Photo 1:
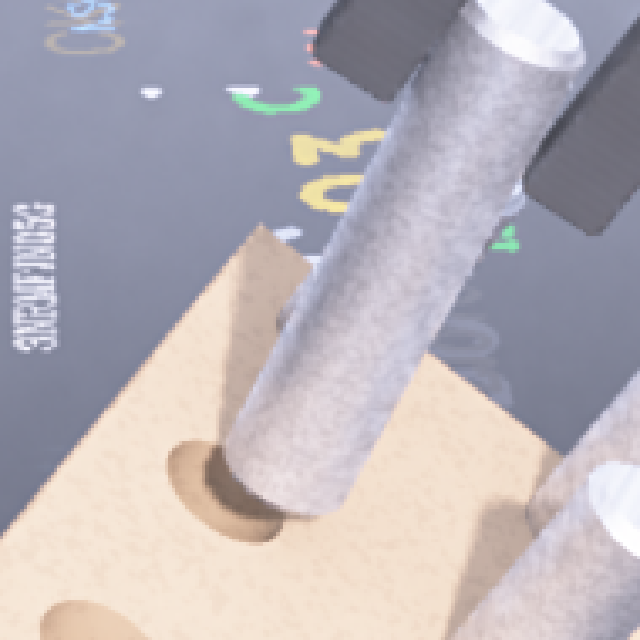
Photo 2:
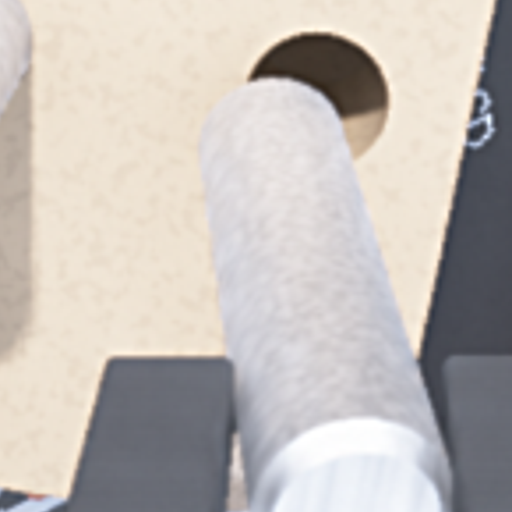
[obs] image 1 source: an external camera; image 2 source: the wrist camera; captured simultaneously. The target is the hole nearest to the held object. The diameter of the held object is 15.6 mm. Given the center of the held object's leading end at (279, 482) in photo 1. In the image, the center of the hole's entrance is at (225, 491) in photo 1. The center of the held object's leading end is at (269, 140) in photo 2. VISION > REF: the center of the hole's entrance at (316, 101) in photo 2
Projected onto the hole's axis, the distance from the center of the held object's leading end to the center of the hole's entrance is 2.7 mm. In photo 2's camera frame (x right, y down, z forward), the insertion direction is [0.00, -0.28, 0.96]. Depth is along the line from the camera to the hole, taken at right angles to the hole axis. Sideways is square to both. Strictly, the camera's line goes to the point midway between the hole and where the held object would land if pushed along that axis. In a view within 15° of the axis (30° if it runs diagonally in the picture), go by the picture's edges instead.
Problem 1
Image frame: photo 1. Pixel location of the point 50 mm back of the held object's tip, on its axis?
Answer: (465, 132)
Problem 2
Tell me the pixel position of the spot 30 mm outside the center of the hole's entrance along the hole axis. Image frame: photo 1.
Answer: (361, 316)
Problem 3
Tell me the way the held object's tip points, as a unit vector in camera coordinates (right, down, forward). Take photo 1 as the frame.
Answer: [-0.44, 0.75, 0.50]
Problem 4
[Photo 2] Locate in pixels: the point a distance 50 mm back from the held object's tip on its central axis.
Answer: (330, 404)
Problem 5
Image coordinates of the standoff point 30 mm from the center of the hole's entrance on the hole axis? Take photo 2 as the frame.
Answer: (313, 203)
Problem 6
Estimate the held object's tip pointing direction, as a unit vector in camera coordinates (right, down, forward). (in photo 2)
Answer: [-0.13, -0.38, 0.92]
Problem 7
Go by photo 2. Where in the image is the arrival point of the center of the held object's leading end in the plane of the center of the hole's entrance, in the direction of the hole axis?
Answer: (270, 132)
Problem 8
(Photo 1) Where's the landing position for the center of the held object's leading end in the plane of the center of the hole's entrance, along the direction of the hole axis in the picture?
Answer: (267, 497)
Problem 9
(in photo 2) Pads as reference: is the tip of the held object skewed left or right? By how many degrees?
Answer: Left, 8°
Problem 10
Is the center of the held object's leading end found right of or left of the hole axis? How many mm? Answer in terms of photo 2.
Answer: Left, 4.7 mm
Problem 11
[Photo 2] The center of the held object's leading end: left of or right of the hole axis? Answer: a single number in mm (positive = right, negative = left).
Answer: -4.7
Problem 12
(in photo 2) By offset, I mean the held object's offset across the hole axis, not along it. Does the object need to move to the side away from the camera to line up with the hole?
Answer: No
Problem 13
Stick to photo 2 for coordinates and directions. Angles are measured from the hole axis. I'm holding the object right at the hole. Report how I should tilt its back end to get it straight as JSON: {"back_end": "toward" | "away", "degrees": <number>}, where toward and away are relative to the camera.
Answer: {"back_end": "toward", "degrees": 6}
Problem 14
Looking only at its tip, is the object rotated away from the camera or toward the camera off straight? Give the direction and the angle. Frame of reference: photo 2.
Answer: Toward the camera, 6°
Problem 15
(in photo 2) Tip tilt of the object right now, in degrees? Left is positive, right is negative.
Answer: +8°
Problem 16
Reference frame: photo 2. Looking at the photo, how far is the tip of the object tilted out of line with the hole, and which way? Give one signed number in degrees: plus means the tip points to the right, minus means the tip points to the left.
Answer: -8°
